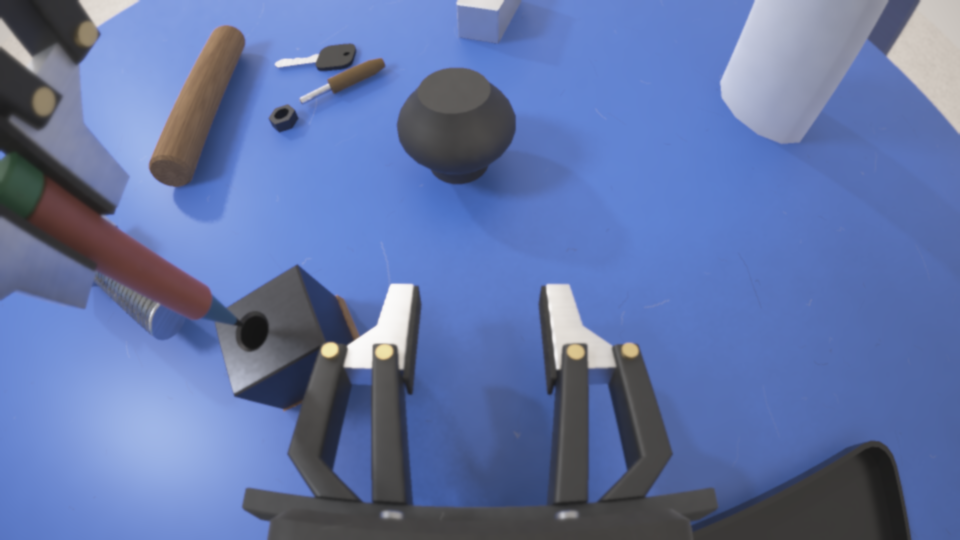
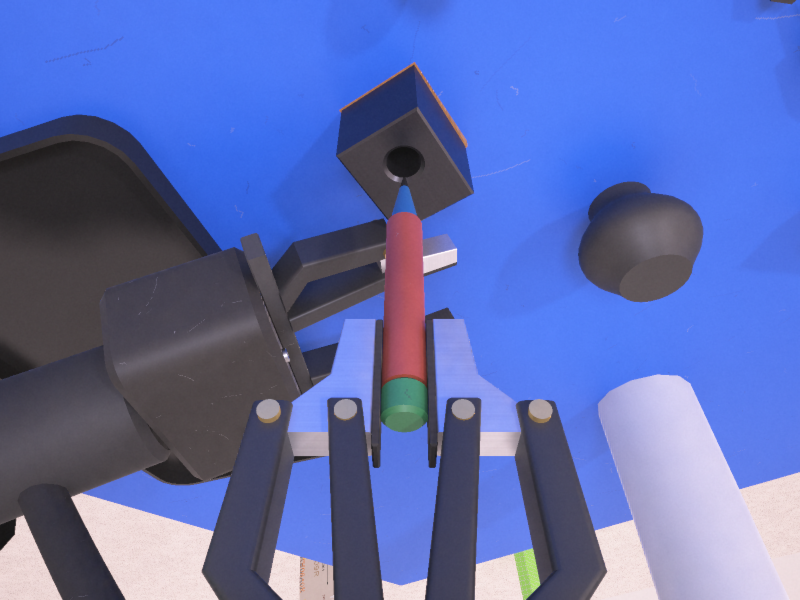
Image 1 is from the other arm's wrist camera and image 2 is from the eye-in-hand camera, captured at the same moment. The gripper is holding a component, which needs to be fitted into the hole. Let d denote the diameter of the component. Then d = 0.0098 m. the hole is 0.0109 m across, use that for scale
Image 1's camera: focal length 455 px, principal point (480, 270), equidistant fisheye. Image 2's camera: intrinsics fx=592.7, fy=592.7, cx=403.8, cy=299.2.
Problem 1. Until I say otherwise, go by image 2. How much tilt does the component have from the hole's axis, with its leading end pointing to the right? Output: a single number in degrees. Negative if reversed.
1
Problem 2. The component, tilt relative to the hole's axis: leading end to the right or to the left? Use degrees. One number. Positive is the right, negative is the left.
1
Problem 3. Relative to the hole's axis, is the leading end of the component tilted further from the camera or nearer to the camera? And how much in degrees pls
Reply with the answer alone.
3° nearer
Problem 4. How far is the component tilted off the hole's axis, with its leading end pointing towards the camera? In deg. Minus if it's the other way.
3
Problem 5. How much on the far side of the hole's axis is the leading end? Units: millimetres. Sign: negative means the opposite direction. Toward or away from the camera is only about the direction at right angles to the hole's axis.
1.0
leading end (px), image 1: (242, 325)
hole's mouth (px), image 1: (251, 331)
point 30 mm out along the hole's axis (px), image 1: (189, 298)
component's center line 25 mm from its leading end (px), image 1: (191, 298)
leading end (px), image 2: (404, 178)
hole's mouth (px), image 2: (403, 164)
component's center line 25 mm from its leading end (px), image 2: (404, 231)
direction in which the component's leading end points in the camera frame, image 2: [0.00, -0.73, 0.69]
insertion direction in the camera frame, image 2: [-0.02, -0.69, 0.72]
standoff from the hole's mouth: 6.4 mm
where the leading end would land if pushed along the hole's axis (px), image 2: (403, 167)
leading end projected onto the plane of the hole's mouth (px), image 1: (254, 331)
